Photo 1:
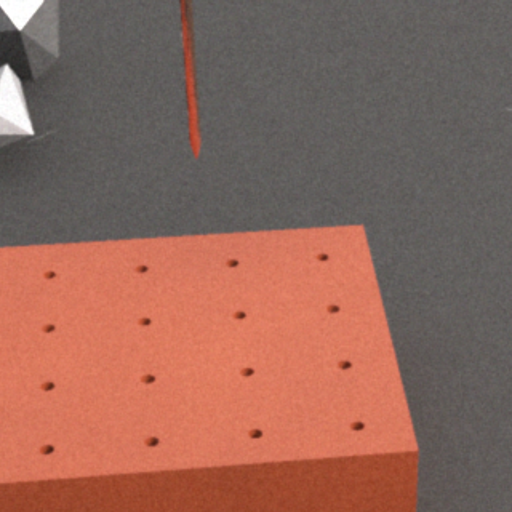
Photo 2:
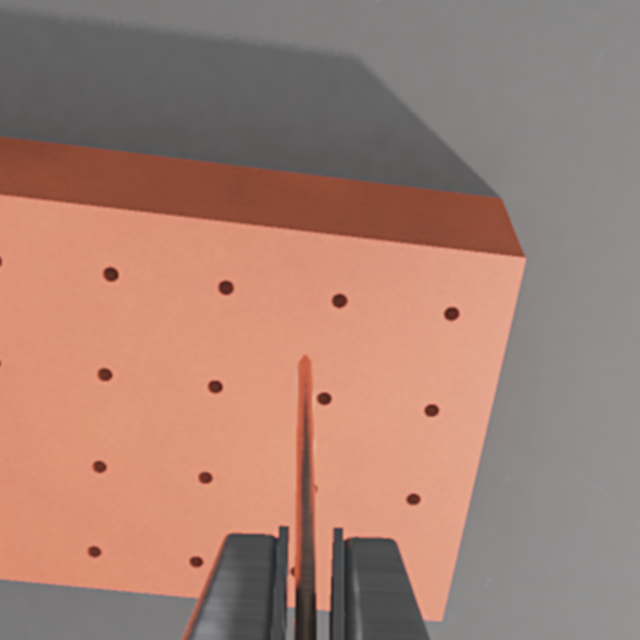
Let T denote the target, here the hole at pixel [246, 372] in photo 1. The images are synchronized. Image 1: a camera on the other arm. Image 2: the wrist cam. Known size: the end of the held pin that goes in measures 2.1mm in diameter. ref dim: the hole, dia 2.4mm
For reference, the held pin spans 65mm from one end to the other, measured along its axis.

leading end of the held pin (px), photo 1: (196, 158)
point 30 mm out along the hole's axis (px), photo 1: (240, 219)
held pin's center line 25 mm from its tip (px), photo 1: (187, 24)
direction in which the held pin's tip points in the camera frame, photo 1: [0.00, 0.79, 0.62]
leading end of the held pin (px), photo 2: (305, 354)
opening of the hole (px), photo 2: (310, 488)
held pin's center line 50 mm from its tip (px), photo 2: (305, 592)
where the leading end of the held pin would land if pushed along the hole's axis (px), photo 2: (304, 286)
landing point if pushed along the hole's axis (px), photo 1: (202, 260)

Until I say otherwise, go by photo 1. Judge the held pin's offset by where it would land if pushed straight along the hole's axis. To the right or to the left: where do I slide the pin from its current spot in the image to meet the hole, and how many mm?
To the right, 6.7 mm

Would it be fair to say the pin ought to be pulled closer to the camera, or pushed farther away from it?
pulled

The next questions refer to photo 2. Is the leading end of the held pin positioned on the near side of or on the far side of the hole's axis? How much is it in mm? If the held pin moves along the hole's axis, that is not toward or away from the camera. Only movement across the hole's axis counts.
near side, 35.1 mm

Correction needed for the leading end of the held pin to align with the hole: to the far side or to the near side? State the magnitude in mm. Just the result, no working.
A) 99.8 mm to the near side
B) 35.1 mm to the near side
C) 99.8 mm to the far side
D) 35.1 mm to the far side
D

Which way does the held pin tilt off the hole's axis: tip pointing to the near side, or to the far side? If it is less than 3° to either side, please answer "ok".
ok
